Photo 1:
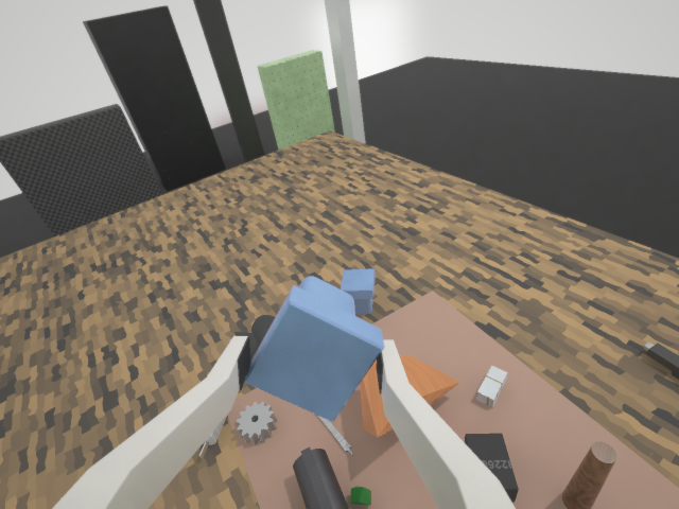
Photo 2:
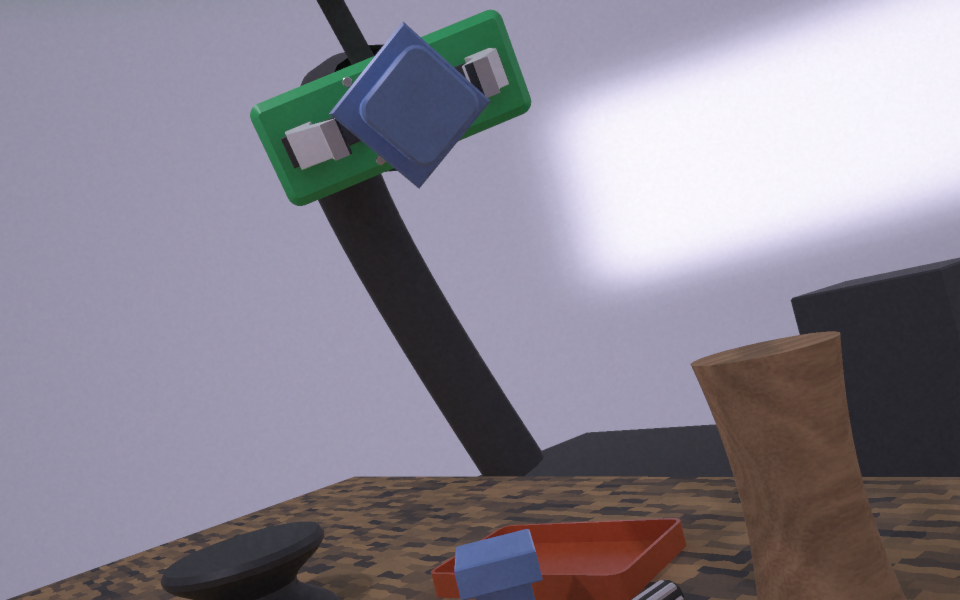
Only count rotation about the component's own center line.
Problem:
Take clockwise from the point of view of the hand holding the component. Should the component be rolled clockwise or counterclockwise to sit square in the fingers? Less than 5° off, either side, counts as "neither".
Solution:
Counterclockwise
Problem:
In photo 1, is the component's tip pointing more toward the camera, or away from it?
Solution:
Away
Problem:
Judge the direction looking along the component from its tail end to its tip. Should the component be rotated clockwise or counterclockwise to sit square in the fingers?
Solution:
Counterclockwise
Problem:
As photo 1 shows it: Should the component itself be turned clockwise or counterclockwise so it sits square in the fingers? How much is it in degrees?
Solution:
28° counterclockwise
